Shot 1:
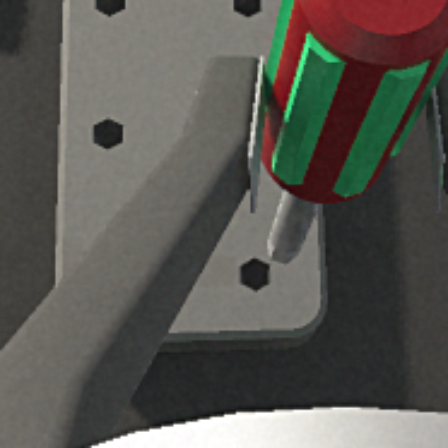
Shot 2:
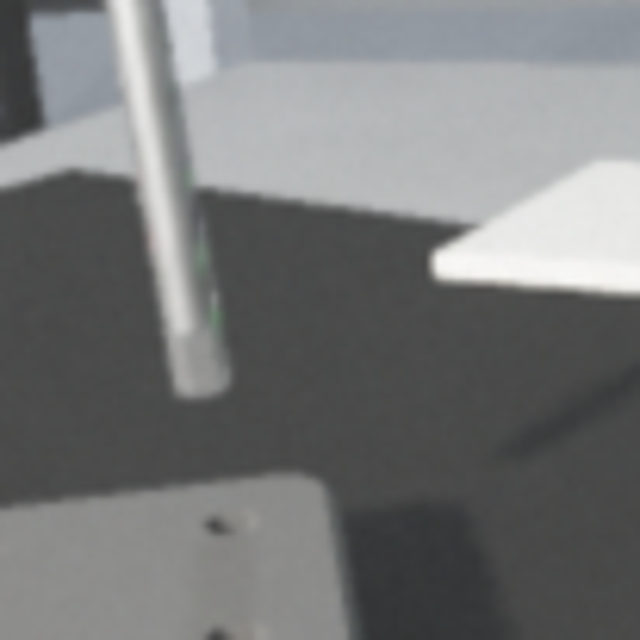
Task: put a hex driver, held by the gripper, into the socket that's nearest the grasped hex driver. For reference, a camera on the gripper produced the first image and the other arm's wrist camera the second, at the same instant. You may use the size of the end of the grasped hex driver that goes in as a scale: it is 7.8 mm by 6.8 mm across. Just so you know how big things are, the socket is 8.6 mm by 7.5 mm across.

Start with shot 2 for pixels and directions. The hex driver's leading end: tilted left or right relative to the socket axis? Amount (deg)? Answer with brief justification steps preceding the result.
Leading end at (204, 390)
50 mm back along its center line: (141, 36)
If it were straight, that would be at (156, 35)
The difference has a component of 15.8 px left
At about 7.61 px/mm, that's 15.8 / 7.61 = 2.1 mm
Its upper end leans asin(2.1 / 50) = 2° that way, so its leading end points right
Answer: right, 2°

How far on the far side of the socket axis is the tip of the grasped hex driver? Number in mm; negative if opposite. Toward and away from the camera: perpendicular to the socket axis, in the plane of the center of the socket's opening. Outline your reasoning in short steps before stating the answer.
Shot 2: leading end at (204, 390), socket at (231, 522)
Shot 1: leading end at (282, 249), socket at (255, 274)
Let g be the gap along the axis, d the offset away from shot 2's camera, and s the offset to the right in shot 2
s ≈ -1.3 mm
In shot 2 it looks 19.1 mm out along the axis: 0.92 g + 0.4 d = 19.1
In shot 1 it looks 4.3 mm across the axis (right is positive): 0.94 d + 0.35 s = 4.3
Solving: g = 18.6 mm, d = 5.1 mm
Answer: 5.1

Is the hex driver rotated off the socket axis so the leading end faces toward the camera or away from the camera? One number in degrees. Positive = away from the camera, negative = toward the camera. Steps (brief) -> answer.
If it were straight, the hex driver would be seen about 71° from end-on
It's seen about 72° from end-on
Its upper end leans 72 - 71 = 1° away from the camera, so its leading end points toward the camera
Answer: -1

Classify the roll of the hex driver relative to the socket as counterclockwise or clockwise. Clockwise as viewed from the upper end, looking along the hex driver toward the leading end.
counterclockwise
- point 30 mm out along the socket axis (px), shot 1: (264, 243)
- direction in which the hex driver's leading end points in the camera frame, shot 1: [-0.16, 0.39, 0.91]
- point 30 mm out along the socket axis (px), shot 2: (205, 322)
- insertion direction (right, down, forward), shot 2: [0.09, 0.94, 0.33]
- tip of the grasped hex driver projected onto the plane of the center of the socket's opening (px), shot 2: (220, 510)
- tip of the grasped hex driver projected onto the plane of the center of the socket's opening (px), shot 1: (275, 267)

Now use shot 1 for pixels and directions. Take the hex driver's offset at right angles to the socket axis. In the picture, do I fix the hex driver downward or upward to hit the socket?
Fix it downward in the picture.

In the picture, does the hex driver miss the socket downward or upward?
It misses upward in the picture.
